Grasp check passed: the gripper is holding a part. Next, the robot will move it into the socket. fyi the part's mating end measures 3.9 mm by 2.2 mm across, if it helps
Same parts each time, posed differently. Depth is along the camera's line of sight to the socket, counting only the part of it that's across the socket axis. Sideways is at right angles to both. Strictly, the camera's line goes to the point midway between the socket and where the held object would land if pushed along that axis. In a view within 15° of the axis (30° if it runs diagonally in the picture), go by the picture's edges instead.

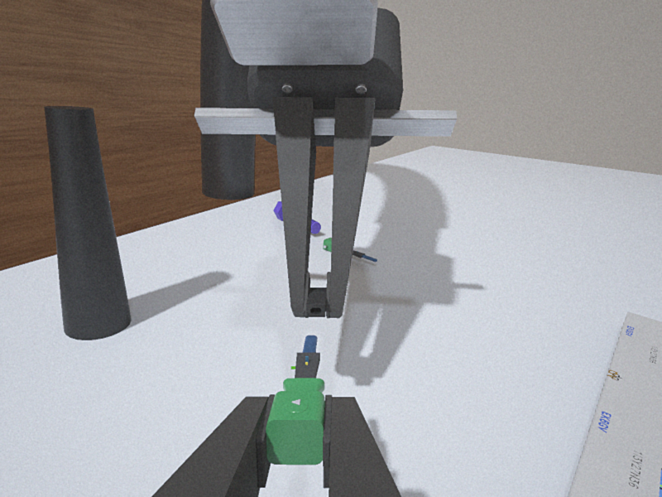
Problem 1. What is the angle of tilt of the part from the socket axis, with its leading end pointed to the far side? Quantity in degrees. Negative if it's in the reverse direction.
0.0

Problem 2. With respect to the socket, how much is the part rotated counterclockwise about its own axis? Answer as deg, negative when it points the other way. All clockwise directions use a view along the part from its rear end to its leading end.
0.0

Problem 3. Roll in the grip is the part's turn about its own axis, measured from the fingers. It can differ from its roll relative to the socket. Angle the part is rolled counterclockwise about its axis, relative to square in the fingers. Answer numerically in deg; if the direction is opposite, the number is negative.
0.0

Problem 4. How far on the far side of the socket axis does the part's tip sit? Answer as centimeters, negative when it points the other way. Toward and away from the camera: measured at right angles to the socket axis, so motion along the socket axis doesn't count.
0.00
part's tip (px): [311, 338]

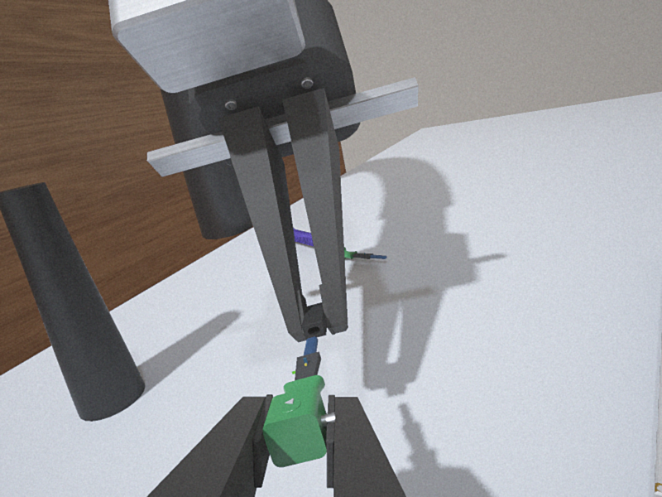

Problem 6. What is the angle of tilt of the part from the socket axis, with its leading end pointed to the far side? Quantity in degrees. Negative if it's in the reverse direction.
0.0

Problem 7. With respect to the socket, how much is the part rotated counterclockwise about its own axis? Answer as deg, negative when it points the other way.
0.0

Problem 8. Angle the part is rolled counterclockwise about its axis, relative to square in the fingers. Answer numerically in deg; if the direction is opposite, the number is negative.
15.5

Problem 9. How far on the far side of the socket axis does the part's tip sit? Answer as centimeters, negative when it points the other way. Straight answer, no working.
0.00
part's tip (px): [312, 340]

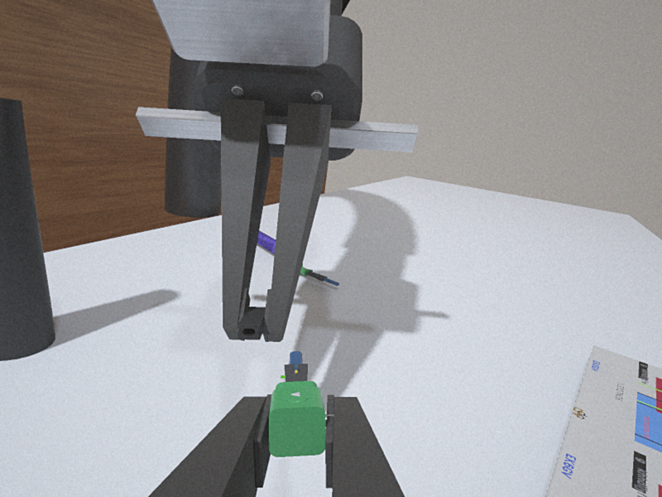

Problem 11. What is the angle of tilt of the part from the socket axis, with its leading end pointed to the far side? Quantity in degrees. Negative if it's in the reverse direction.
5.1

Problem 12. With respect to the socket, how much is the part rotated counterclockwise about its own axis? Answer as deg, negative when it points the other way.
2.6

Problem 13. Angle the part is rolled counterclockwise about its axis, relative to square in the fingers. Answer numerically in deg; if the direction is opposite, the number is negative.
0.4

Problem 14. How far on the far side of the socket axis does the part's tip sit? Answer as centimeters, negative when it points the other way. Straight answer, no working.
0.04
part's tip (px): [295, 354]

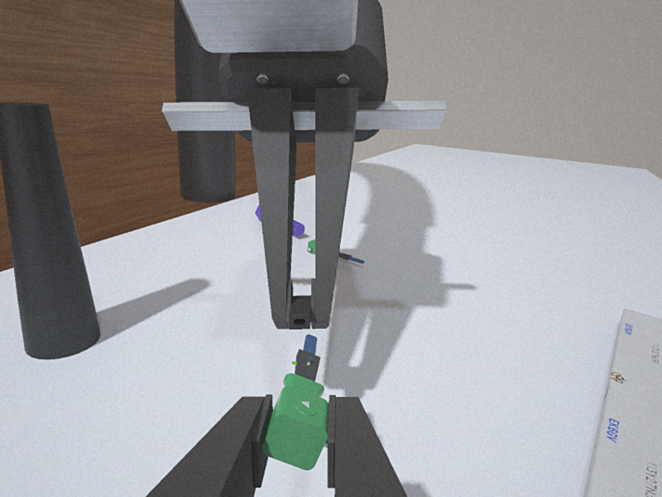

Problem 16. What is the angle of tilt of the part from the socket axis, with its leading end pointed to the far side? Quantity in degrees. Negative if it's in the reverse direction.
-0.4

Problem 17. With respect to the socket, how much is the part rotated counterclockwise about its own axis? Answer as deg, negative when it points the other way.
-23.6

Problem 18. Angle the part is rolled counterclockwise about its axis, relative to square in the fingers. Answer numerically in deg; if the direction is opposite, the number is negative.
-22.4

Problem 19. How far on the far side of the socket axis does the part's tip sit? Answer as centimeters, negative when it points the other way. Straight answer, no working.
0.09
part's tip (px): [311, 338]

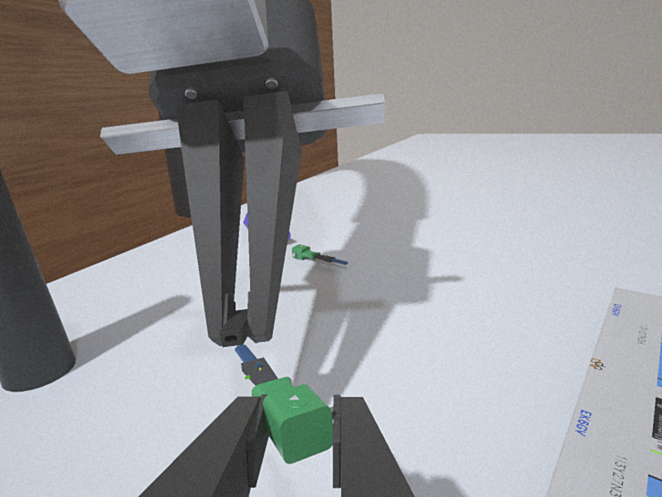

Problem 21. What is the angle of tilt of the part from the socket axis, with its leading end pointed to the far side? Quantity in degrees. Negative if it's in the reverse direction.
17.0

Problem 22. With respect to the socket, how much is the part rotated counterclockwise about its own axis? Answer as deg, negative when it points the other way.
-2.9

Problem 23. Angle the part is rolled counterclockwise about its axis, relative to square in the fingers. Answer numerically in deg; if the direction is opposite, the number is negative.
5.0

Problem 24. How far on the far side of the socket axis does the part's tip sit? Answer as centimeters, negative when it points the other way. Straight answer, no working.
-0.38
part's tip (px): [240, 348]

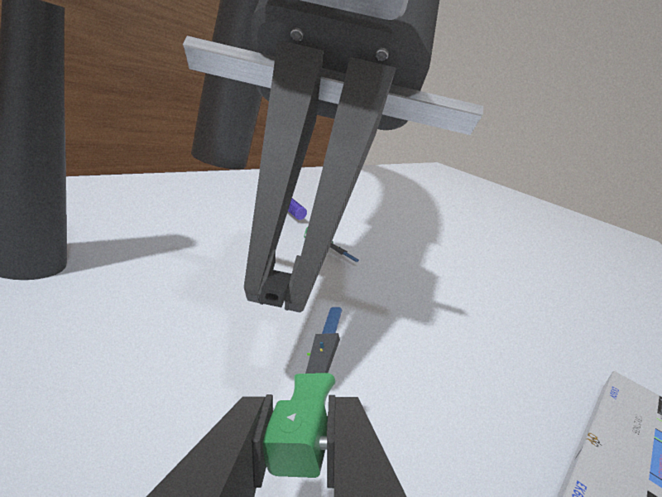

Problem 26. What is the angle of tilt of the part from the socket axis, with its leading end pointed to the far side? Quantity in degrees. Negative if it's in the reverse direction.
-17.8

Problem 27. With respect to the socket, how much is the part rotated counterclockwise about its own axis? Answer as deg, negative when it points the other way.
21.3

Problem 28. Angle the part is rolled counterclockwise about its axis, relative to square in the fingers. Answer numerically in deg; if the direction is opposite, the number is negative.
10.5
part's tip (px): [335, 309]
